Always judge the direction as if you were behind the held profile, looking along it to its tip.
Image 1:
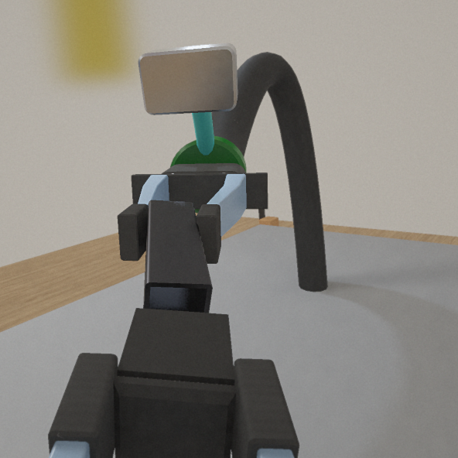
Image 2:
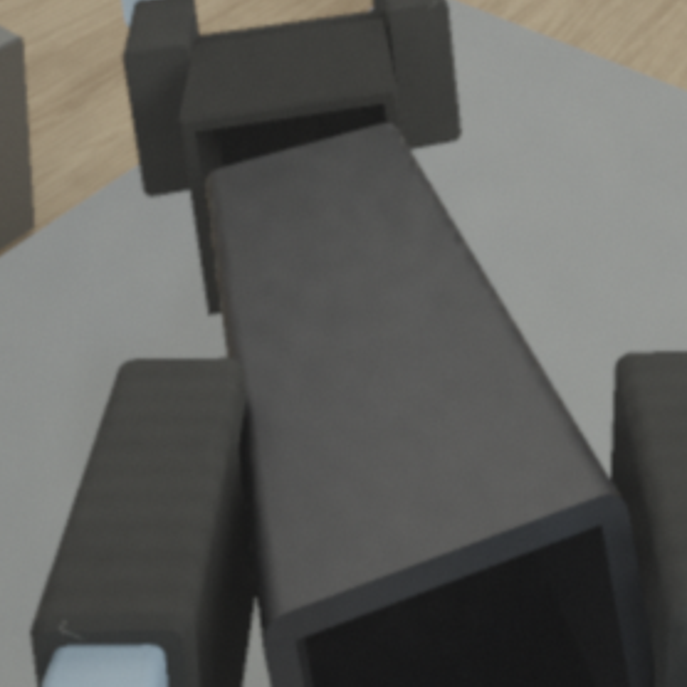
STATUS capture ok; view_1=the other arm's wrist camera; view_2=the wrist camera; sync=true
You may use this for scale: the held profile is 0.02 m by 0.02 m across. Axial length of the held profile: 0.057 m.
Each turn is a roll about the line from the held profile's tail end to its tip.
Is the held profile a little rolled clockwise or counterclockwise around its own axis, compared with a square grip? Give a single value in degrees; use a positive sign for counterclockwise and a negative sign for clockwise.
9.8
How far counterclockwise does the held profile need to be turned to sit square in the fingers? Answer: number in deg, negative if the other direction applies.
-9.8
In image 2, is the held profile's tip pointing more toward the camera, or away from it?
Away
